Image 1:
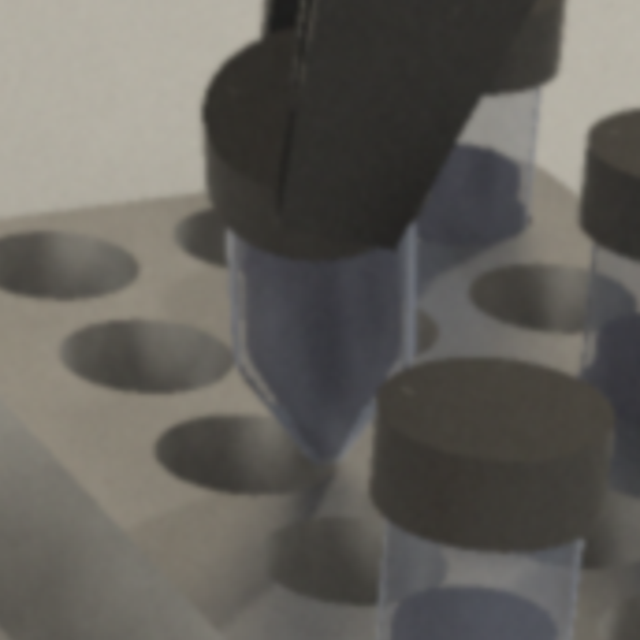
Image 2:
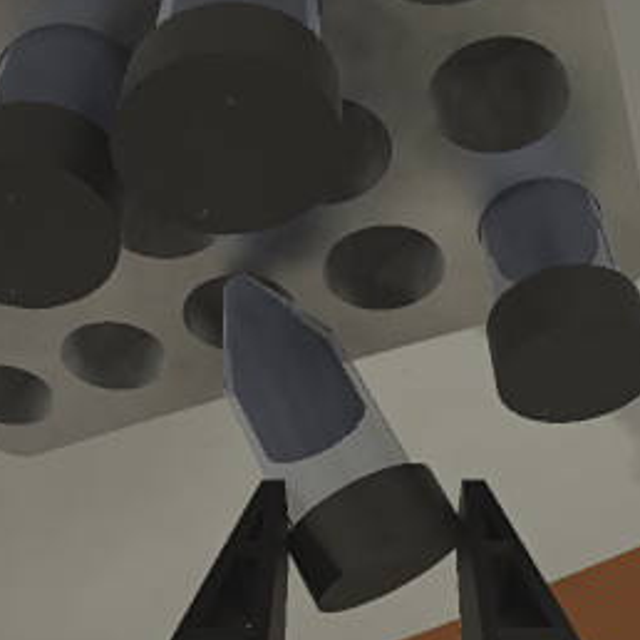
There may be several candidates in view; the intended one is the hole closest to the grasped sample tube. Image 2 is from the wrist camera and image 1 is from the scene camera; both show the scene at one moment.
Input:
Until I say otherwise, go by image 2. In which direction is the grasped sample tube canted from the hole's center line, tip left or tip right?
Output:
left
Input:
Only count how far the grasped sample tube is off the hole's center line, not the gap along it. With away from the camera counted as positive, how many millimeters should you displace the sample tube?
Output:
11.0 mm
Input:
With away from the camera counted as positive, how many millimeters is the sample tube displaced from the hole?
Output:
-11.0 mm
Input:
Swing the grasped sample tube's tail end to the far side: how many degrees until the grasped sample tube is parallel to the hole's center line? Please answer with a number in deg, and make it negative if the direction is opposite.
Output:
-4
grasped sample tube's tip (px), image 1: (326,448)
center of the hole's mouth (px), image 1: (245,454)
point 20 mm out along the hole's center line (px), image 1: (254,322)
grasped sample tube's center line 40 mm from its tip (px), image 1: (321,254)
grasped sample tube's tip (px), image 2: (236,284)
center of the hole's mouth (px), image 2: (240,314)
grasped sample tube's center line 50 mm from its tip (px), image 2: (346,486)
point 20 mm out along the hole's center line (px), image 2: (237,389)
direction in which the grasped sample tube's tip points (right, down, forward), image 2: [-0.46, -0.82, 0.36]
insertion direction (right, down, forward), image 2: [-0.06, -0.85, 0.52]
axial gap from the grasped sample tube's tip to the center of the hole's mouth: 1.4 mm
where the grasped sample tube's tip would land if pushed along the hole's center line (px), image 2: (237,279)
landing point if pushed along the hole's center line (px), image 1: (325,457)
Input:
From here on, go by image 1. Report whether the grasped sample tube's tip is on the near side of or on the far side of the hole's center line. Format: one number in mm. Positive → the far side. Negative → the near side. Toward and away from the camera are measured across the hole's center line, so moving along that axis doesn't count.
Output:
0.8
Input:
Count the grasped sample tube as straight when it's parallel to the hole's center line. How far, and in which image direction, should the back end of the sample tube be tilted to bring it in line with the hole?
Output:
4° to the right
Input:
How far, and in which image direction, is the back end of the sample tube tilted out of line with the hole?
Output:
4° to the left
